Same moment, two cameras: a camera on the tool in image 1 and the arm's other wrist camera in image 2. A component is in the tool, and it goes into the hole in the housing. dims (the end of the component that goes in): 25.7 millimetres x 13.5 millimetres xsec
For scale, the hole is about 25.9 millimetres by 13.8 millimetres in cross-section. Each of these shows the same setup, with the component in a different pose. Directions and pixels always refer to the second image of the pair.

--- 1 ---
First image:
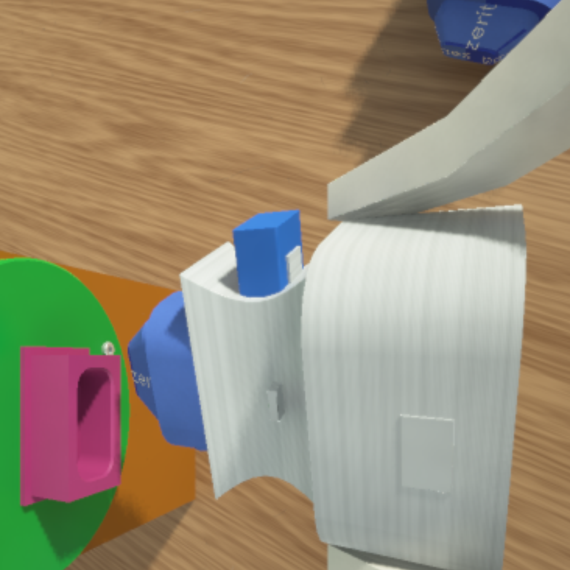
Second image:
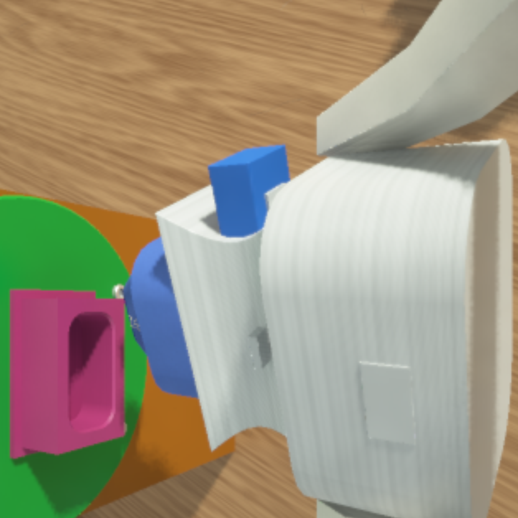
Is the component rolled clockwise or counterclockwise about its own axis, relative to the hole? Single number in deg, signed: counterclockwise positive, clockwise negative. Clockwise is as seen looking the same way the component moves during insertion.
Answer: +25
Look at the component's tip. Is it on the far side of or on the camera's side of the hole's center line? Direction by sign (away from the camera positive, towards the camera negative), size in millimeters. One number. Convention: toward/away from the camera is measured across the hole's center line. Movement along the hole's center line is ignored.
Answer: +4.4
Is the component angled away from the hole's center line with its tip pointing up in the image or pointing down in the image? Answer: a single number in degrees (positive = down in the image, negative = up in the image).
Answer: -3
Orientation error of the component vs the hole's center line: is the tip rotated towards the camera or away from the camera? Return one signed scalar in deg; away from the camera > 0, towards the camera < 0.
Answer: 0
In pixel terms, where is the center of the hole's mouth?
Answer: (93, 371)
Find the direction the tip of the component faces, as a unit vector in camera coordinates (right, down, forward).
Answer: [-0.84, -0.05, 0.54]
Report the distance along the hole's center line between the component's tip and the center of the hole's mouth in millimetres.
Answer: 8.9 mm

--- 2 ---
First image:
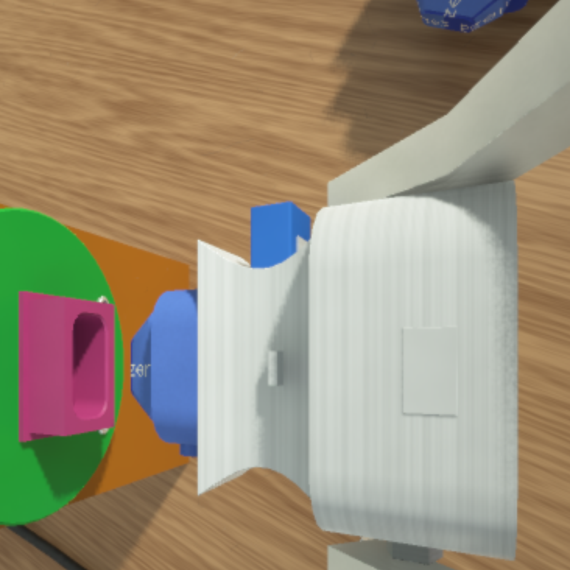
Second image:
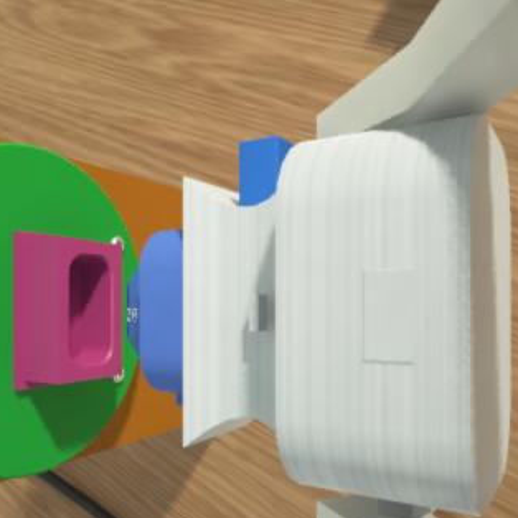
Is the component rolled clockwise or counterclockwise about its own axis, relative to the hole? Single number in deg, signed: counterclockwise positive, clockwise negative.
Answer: 0
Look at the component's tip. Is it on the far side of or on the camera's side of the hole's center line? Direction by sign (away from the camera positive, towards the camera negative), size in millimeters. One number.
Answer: 0.0
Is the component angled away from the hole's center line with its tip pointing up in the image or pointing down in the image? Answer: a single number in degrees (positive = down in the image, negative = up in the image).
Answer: 0
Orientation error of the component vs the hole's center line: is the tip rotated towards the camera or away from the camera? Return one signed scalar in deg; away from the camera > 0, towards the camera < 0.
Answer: 0
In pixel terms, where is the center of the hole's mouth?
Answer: (92, 310)
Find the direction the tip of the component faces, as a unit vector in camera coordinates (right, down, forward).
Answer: [-0.85, 0.00, 0.53]
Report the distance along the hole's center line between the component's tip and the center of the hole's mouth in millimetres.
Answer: 14.5 mm
